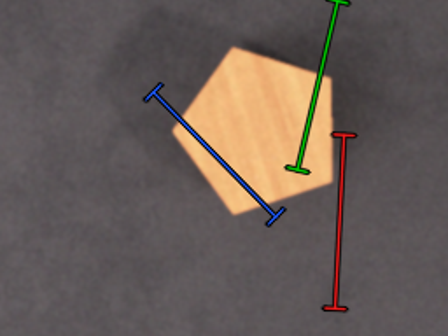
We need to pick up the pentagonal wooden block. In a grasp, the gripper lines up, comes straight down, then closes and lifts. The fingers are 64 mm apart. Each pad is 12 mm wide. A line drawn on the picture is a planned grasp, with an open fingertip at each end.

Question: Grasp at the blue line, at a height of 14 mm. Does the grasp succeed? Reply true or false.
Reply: true
